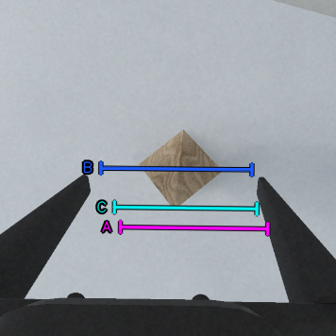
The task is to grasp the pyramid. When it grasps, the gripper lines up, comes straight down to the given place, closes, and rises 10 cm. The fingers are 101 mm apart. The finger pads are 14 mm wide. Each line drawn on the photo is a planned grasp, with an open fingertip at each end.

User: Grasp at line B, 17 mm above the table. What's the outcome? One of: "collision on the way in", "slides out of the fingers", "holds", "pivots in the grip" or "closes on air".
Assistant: slides out of the fingers
